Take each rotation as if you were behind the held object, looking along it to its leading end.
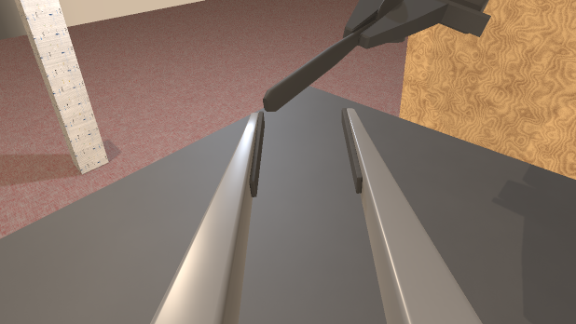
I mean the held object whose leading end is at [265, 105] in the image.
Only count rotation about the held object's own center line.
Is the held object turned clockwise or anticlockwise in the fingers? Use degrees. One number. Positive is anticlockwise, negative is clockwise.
-16
